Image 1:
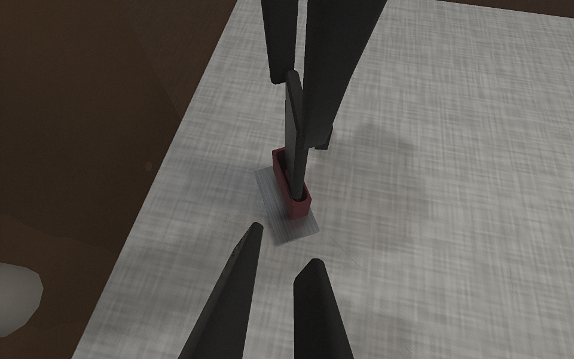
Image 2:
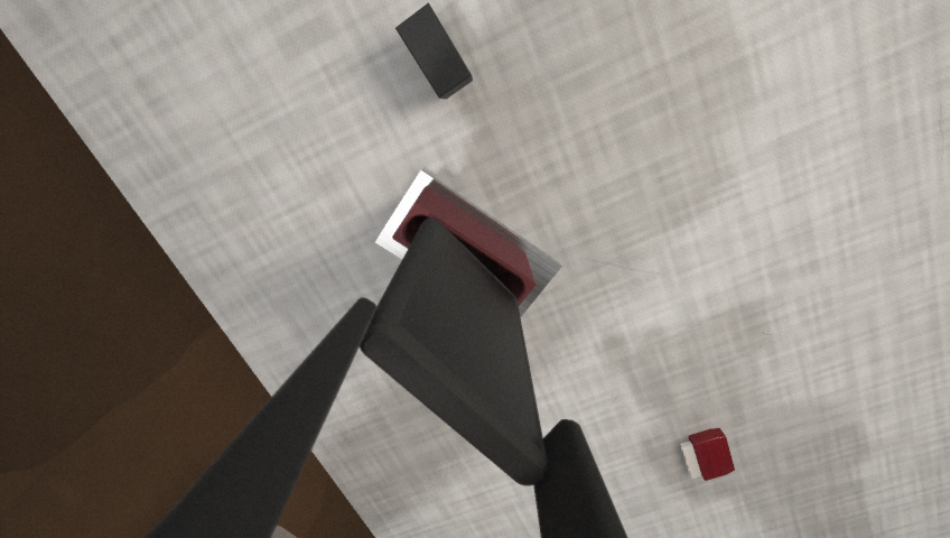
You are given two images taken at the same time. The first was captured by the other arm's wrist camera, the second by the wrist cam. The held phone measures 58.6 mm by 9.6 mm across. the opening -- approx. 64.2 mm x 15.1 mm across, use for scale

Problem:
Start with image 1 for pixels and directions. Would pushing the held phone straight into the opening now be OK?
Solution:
No. Roll the held phone 11° counterclockwise, as seen from its tail end. Then push it straight in.

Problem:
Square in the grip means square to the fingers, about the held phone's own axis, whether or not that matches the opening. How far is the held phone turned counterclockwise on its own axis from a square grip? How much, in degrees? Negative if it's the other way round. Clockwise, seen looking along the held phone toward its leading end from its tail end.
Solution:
-11
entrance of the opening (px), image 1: x=291, y=174
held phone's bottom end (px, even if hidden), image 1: x=292, y=174
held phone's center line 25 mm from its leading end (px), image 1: x=293, y=161
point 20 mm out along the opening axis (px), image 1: x=291, y=165
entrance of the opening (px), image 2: x=465, y=261
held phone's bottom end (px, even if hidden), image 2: x=470, y=264
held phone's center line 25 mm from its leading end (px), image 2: x=468, y=284
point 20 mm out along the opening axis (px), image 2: x=463, y=276
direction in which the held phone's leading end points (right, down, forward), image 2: [0.01, -0.33, 0.94]
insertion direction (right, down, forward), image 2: [0.01, -0.35, 0.94]
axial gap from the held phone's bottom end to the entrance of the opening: 3.8 mm
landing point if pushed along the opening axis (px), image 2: x=470, y=261
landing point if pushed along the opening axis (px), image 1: x=292, y=175
